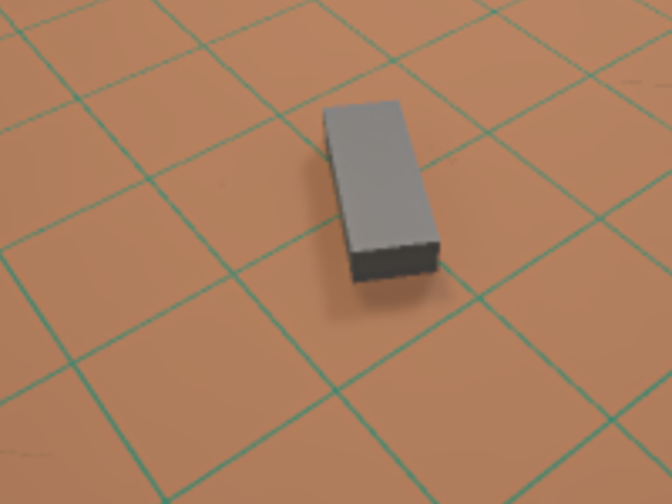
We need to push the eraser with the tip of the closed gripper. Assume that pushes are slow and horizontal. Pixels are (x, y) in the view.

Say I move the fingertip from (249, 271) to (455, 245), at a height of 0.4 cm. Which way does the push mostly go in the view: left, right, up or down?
right

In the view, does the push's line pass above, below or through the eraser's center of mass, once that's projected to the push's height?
Below it

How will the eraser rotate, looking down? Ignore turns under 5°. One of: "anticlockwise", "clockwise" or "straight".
anticlockwise
